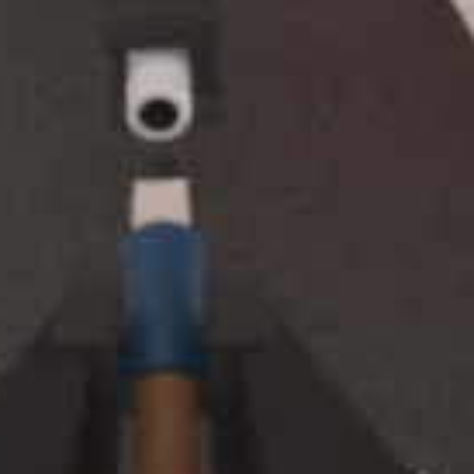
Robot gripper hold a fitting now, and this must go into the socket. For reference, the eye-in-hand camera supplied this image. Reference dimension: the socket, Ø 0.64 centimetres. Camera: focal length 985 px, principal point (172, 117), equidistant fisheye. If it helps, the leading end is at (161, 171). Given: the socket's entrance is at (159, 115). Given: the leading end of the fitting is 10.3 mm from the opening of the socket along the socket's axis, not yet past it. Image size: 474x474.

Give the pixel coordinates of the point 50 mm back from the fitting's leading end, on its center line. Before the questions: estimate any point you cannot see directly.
(165, 464)

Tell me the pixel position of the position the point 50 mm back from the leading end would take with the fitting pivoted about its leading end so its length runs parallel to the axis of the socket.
(165, 464)

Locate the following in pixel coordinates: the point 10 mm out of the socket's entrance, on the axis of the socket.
(159, 155)

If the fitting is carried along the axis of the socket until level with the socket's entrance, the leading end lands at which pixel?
(161, 130)

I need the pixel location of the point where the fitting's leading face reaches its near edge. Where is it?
(161, 154)

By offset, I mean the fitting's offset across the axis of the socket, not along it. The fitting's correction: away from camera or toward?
Toward the camera.

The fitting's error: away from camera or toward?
Away from the camera.
